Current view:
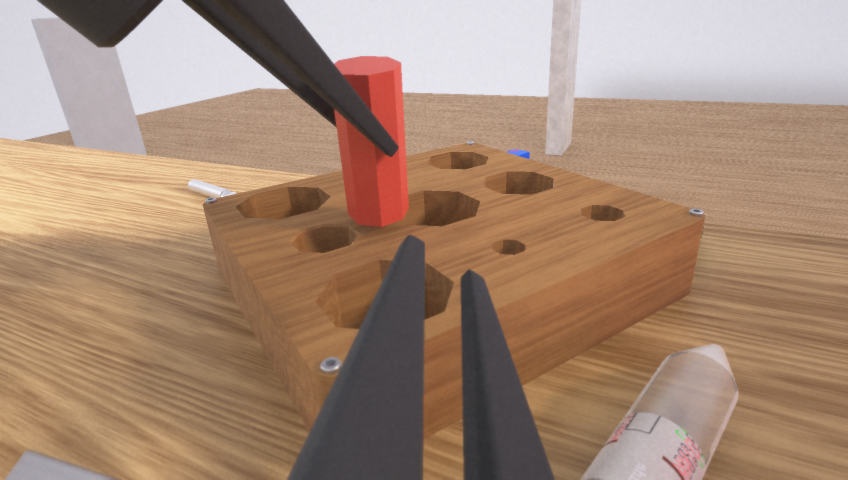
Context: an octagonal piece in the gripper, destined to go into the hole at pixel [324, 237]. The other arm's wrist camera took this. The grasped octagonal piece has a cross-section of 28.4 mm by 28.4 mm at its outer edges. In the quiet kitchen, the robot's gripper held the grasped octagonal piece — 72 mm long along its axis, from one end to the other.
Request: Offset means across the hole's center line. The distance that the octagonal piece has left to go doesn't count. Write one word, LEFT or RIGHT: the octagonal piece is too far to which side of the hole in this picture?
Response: RIGHT
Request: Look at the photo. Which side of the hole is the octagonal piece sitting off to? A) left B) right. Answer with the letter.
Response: B
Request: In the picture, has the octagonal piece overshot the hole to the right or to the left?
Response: It has overshot to the right.
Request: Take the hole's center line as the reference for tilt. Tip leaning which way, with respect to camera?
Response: Away from the camera.
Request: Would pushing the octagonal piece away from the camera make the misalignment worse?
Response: Yes
